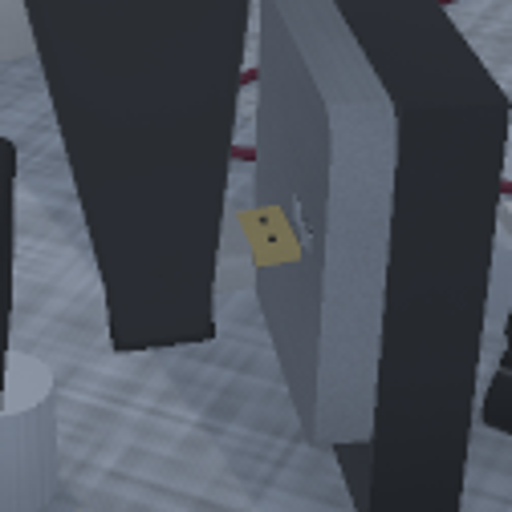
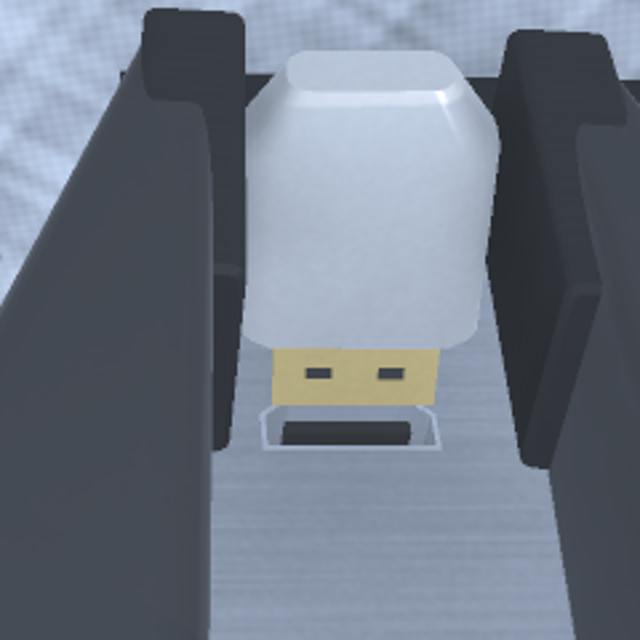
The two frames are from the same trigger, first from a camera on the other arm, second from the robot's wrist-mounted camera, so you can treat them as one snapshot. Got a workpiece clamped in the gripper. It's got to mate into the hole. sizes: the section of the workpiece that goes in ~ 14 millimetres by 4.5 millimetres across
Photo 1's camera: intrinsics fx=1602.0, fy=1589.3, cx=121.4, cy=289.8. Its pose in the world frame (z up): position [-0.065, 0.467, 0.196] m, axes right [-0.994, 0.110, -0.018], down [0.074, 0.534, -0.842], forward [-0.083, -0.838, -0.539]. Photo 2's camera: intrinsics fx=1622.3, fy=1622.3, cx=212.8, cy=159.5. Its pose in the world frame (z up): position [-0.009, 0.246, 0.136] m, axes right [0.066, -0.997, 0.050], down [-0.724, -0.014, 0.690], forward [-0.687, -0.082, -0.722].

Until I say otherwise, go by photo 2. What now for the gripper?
Swing the workpiece's tail end 5 degrees to the right and 3 degrees toward the viewer, pivoting on its tip. Turn it 4 degrees anticlockwise, as seen from its tail end. Shift the workpiece 2.1 mm toward the viewer. Then guide it straight in.
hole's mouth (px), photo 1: (302, 225)
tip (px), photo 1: (290, 235)
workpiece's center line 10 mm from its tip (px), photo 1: (237, 245)
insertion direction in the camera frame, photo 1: [0.99, -0.07, 0.08]
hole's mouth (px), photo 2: (349, 421)
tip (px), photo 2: (351, 388)
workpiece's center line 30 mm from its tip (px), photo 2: (367, 118)
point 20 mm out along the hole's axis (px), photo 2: (380, 267)
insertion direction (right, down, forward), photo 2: [-0.07, 0.72, 0.69]
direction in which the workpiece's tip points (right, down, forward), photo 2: [0.01, 0.77, 0.63]
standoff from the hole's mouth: 2.0 mm
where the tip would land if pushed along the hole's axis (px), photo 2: (348, 402)
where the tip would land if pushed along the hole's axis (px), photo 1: (301, 234)
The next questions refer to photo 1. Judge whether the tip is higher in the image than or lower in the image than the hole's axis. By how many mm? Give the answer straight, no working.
lower, 1.7 mm
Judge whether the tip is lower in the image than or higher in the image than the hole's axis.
lower
